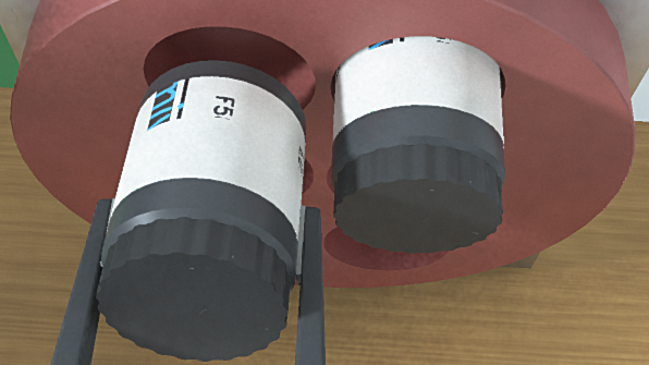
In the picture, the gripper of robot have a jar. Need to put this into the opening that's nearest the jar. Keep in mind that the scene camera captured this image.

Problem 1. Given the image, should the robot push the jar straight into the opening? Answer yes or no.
No. Tilt the jar's rear end 14° away from the viewer, pivoting on its leading end. Then slide it straight in.
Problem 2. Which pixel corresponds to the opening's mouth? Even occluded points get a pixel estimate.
(229, 81)
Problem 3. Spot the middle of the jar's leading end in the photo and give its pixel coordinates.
(223, 121)
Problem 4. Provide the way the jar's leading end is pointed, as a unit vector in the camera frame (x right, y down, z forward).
[0.05, -0.74, 0.67]
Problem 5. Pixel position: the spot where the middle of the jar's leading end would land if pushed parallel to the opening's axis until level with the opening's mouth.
(228, 81)
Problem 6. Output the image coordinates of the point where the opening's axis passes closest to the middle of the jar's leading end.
(224, 121)
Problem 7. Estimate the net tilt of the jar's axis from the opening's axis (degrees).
14
